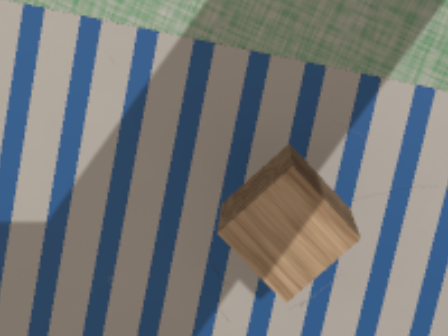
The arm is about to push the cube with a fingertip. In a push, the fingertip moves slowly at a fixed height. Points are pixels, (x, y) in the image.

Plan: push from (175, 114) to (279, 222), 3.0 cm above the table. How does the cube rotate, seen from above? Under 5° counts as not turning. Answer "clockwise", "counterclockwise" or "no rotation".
no rotation
